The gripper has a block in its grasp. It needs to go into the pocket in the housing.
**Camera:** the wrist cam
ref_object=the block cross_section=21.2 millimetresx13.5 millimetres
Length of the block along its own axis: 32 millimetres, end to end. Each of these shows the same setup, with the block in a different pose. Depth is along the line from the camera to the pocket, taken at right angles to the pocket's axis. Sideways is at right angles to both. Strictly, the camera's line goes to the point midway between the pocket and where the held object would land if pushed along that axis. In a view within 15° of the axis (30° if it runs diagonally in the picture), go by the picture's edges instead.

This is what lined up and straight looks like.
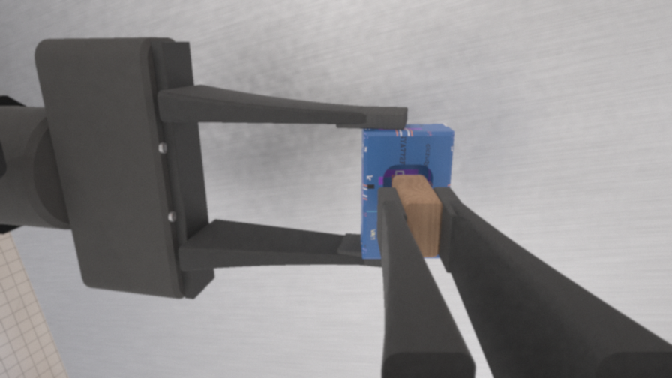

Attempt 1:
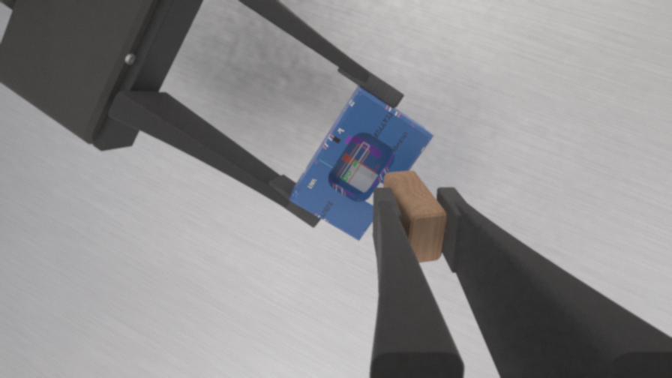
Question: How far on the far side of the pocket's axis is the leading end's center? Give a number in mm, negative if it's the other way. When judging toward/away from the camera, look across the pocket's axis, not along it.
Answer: 12.3
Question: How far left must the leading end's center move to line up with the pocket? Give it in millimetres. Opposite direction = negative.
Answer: 11.5
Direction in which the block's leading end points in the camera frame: [-0.20, -0.50, 0.84]

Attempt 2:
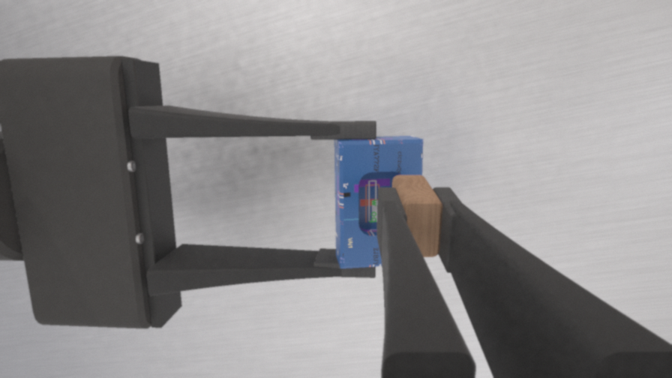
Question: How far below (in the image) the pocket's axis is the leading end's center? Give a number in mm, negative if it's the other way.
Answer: -3.9
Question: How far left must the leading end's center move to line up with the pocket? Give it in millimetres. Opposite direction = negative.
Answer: 8.8
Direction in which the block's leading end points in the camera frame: [0.01, -0.31, 0.95]
